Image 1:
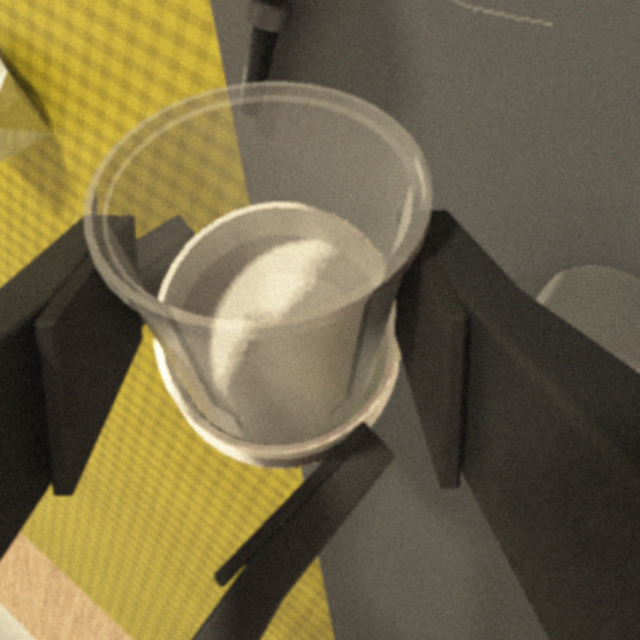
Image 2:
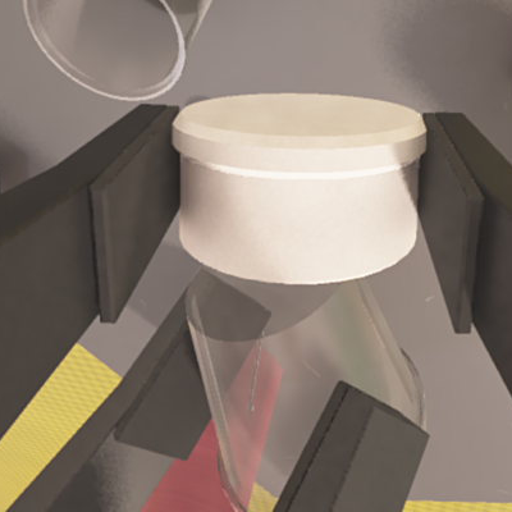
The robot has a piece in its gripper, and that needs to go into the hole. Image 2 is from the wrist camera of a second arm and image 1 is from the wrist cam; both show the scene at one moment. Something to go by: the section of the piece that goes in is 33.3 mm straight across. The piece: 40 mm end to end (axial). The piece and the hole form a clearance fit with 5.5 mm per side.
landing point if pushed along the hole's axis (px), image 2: (268, 235)
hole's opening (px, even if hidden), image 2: (299, 227)
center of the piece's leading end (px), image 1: (279, 348)
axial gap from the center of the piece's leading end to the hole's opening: 7.2 mm
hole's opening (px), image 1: (278, 316)
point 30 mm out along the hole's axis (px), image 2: (295, 367)
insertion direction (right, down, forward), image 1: [0.02, 0.47, 0.88]

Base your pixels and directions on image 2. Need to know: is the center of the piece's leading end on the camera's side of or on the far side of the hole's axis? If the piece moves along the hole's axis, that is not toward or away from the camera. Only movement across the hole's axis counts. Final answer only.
camera's side

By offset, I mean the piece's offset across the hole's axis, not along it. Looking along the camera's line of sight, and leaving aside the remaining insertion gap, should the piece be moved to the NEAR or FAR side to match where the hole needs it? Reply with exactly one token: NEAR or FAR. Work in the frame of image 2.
FAR

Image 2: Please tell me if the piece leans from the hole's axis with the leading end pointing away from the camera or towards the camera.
towards

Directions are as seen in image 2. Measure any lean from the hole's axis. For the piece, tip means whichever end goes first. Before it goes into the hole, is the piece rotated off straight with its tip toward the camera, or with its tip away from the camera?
It's rotated with its tip toward the camera.
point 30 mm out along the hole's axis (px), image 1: (267, 267)
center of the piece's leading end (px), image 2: (267, 270)
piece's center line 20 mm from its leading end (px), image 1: (270, 275)
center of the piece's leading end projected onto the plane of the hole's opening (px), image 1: (281, 356)

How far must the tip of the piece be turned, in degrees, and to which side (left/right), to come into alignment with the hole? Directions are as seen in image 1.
2 degrees, left

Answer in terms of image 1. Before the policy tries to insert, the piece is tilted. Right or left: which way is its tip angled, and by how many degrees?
Right, 2 degrees
